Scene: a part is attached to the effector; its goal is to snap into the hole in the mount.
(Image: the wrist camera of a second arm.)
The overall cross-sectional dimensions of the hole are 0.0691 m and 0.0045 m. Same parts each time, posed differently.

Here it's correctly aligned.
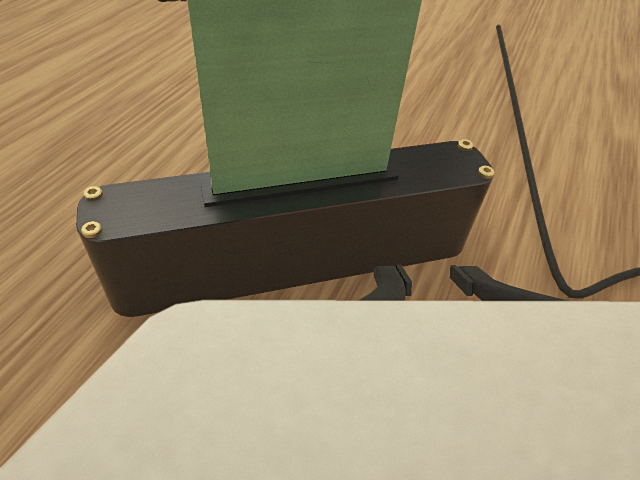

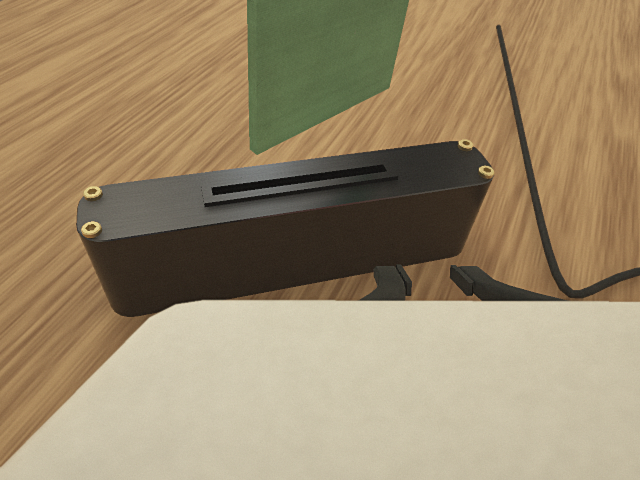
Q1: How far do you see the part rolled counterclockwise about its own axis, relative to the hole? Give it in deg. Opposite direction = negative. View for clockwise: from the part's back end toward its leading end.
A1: 28.7
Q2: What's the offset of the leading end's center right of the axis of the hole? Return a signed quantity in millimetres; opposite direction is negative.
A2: 7.4
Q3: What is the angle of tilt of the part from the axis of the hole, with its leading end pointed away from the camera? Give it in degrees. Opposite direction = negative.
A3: 1.0
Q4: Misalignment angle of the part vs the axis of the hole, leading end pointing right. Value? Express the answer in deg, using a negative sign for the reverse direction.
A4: -1.8
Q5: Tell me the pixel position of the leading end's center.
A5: (325, 116)
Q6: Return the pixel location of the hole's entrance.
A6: (302, 179)
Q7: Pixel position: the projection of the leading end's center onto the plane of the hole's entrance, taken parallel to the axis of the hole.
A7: (321, 164)

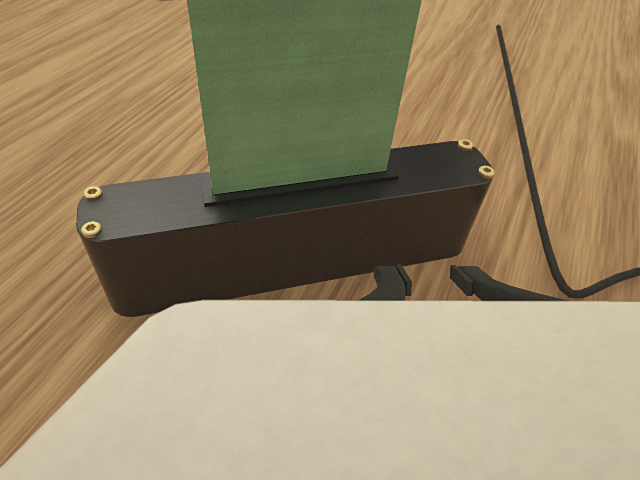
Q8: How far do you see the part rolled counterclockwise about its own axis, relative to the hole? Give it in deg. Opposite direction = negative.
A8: 0.0
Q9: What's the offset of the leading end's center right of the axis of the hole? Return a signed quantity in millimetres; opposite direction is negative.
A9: -0.1
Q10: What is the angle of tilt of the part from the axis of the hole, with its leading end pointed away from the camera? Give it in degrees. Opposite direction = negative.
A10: -0.1
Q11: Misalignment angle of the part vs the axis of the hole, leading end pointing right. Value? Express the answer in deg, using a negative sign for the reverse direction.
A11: 0.0
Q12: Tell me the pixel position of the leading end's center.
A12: (301, 179)
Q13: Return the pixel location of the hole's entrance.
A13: (302, 179)
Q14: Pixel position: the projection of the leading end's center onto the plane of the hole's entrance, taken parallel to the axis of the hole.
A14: (301, 179)

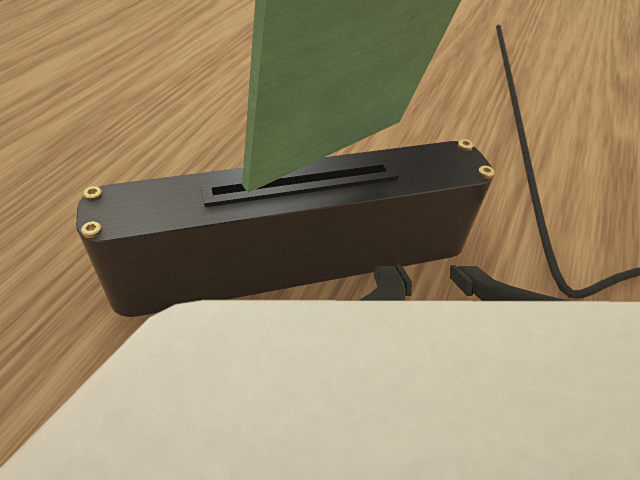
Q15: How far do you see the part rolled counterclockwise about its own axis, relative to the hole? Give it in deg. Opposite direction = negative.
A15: 20.4
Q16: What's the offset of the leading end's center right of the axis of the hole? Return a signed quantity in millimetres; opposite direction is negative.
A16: 8.3
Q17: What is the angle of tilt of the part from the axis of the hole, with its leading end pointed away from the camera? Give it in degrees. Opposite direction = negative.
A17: 16.3
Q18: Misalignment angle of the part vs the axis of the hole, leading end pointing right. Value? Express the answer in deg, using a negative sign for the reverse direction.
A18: -7.4
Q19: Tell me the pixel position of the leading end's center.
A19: (326, 151)
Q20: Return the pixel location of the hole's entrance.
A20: (302, 179)
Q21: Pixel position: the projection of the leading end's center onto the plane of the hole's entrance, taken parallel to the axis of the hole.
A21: (323, 180)

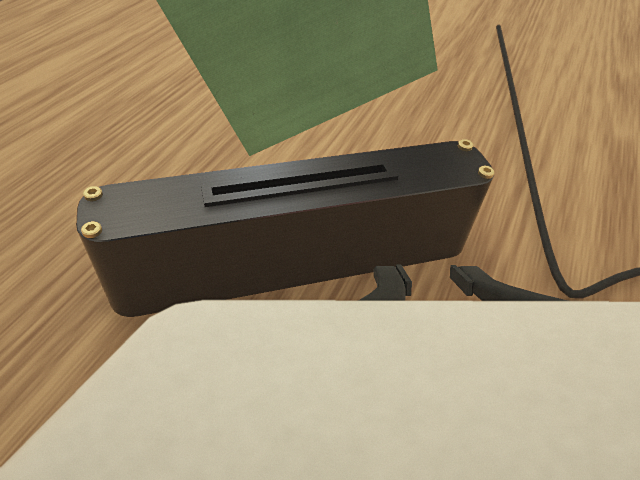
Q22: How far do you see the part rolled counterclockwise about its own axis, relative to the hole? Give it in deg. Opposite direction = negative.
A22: 0.0
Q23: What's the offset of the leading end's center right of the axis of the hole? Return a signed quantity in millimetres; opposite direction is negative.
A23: 11.9
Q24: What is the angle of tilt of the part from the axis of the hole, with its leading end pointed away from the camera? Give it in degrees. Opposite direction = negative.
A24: 7.4
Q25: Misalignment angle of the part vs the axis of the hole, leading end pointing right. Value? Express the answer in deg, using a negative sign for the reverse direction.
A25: 20.9
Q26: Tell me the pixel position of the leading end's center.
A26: (340, 111)
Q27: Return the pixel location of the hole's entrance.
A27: (302, 179)
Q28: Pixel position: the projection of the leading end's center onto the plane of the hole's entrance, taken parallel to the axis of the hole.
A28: (332, 184)

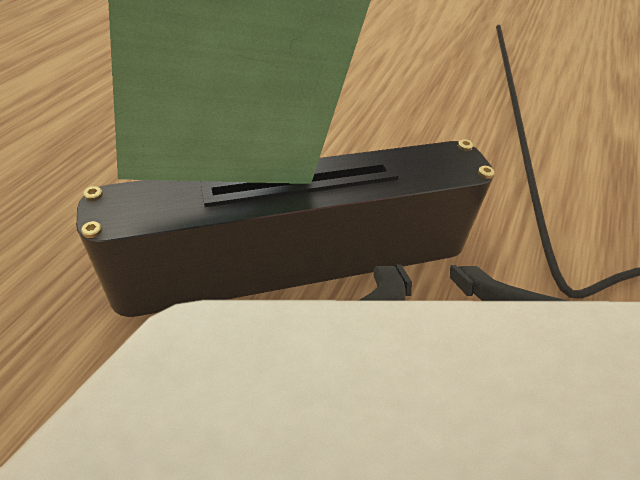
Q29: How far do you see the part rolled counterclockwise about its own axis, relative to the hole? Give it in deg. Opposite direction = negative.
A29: -1.2
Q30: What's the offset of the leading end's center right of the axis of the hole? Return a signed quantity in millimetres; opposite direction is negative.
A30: -30.3
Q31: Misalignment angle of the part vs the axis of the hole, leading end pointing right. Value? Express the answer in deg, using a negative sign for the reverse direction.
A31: -11.1
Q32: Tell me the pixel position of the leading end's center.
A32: (220, 178)
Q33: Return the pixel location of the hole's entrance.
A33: (302, 179)
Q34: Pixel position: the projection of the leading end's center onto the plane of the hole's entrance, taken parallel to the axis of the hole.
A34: (221, 192)

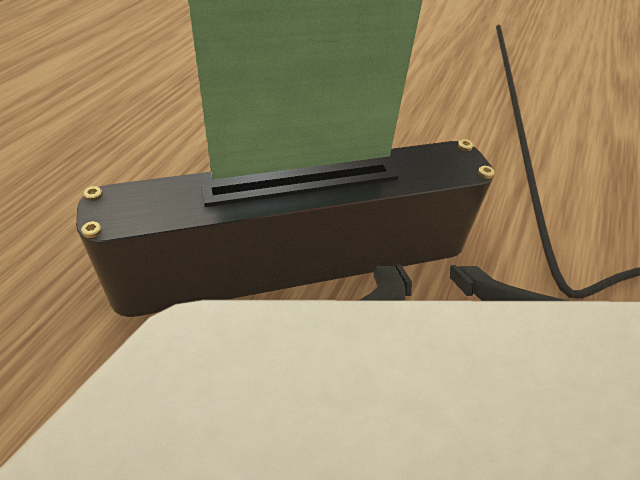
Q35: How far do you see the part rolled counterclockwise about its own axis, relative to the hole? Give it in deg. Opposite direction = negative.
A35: 0.0
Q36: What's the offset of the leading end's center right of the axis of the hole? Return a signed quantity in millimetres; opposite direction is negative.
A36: 0.2
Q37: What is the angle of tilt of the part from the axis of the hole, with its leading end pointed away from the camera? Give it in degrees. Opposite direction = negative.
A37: 0.1
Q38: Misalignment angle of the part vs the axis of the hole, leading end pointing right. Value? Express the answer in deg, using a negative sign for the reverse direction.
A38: 0.0
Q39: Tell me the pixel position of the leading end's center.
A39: (303, 164)
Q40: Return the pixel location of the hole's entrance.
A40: (302, 179)
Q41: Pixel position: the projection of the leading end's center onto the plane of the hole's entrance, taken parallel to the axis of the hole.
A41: (302, 179)

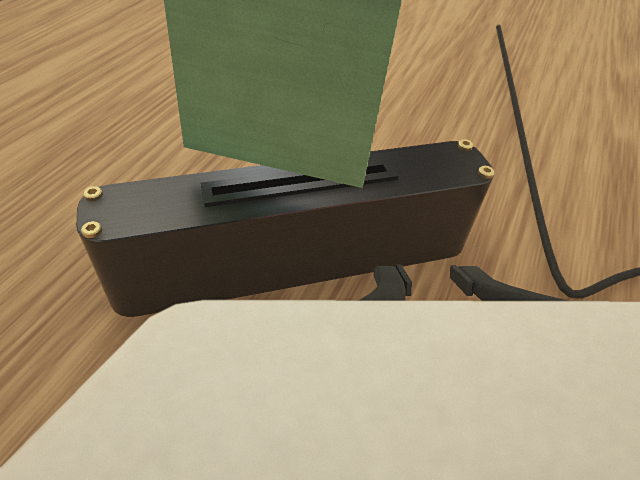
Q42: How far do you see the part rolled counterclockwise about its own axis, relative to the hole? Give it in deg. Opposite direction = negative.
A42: -29.1
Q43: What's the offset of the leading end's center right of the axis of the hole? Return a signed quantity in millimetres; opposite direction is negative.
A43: -11.1
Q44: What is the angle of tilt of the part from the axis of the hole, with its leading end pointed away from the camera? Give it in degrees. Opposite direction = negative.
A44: -0.2
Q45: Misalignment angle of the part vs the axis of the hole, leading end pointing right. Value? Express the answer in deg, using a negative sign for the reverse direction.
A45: -1.8
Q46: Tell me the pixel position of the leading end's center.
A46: (273, 164)
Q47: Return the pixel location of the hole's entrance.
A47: (302, 179)
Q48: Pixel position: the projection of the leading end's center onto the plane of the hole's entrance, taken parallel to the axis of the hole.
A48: (273, 181)
